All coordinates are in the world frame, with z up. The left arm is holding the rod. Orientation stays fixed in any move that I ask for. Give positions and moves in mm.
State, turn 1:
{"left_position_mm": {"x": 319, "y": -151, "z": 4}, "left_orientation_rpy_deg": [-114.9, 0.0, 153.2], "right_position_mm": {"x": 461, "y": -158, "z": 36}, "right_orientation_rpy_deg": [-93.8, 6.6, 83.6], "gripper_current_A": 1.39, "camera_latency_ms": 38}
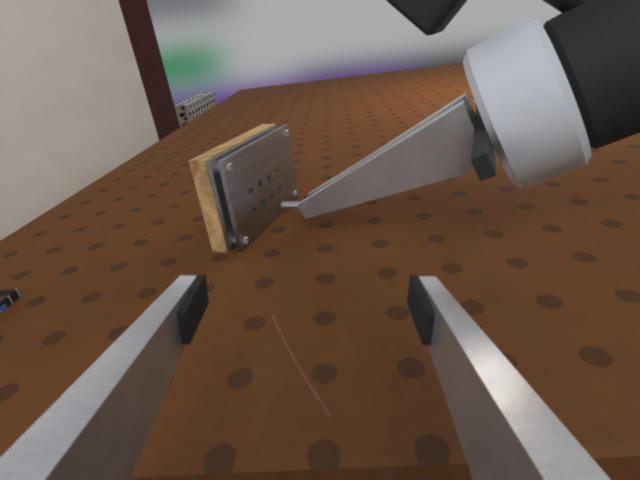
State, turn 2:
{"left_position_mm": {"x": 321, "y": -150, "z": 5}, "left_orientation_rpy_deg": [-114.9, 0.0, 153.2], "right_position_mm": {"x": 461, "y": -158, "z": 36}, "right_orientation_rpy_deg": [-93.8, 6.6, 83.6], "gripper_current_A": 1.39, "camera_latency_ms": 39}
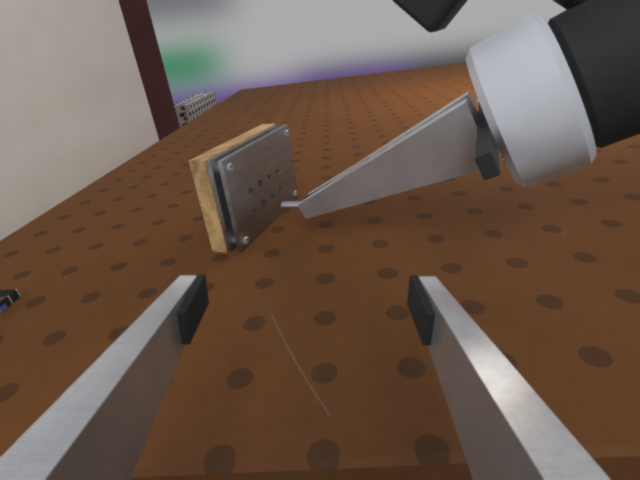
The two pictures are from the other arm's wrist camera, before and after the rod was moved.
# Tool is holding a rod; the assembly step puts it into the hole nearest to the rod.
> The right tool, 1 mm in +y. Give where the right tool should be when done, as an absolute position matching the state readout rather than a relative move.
{"x": 461, "y": -157, "z": 36}
